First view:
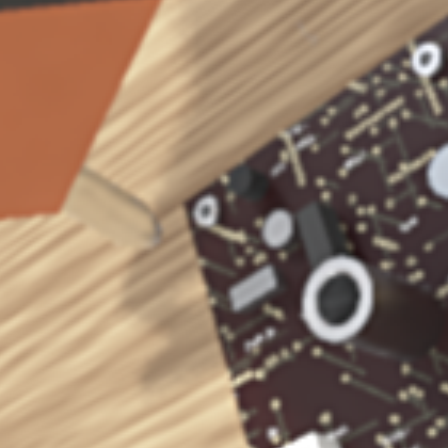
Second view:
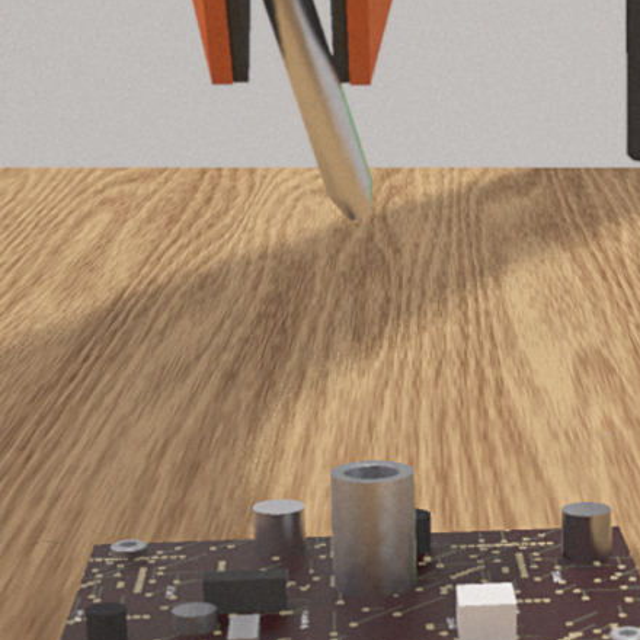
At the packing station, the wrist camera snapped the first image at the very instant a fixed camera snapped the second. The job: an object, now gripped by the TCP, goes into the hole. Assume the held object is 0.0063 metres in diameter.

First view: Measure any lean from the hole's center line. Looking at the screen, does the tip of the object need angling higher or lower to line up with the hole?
Higher

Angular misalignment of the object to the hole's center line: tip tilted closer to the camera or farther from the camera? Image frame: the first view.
closer

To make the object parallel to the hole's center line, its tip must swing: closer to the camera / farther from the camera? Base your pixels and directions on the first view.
farther

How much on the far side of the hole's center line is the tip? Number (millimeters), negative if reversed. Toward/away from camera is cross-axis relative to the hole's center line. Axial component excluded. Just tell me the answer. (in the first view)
+0.4

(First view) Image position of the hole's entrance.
(337, 298)

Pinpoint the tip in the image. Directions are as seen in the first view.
(153, 237)

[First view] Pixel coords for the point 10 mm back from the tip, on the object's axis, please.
(92, 199)

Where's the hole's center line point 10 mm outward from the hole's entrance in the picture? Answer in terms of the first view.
(289, 283)

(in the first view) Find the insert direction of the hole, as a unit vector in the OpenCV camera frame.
[0.78, 0.27, 0.57]

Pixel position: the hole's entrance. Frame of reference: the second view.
(372, 471)

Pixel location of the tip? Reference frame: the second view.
(359, 216)

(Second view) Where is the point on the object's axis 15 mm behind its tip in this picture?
(323, 107)

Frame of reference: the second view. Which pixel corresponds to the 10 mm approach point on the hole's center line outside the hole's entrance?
(369, 400)

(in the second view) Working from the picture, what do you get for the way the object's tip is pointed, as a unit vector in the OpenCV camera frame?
[0.26, 0.91, 0.31]

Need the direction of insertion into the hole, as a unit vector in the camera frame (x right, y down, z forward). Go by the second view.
[-0.02, 0.96, 0.27]

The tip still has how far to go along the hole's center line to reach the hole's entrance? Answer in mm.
35.2 mm

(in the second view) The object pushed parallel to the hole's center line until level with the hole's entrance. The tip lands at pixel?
(367, 471)

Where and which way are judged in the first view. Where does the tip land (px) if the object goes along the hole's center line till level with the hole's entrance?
(335, 295)
